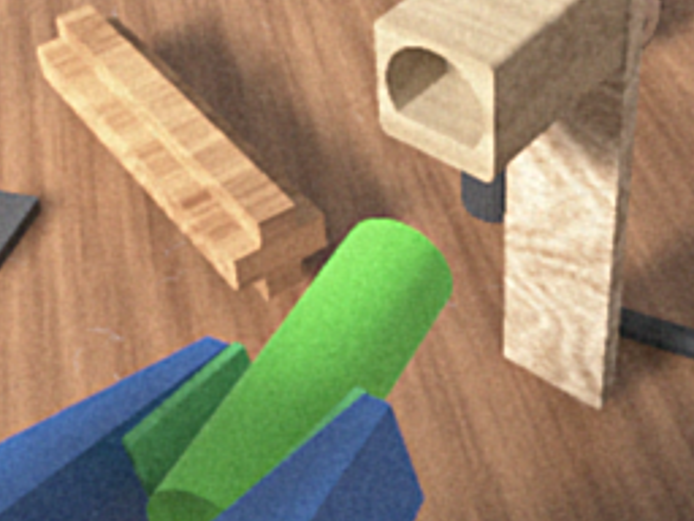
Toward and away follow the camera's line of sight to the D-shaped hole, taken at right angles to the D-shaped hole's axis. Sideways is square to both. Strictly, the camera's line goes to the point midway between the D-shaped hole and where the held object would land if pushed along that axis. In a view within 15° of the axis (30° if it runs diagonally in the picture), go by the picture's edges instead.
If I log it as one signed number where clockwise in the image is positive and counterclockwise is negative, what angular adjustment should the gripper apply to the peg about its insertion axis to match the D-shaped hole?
18°

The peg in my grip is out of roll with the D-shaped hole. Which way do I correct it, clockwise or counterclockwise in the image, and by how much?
Clockwise, by 18°.

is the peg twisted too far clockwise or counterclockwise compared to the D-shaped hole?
counterclockwise

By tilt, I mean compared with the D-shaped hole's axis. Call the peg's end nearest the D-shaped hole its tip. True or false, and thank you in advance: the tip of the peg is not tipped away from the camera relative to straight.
False

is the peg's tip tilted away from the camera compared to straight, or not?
yes

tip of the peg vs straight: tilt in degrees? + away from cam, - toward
+10°

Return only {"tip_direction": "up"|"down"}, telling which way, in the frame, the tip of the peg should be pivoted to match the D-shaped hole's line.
{"tip_direction": "down"}

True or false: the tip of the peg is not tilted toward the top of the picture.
False

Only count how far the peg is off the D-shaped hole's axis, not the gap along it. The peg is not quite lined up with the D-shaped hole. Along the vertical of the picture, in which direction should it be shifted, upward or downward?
Upward
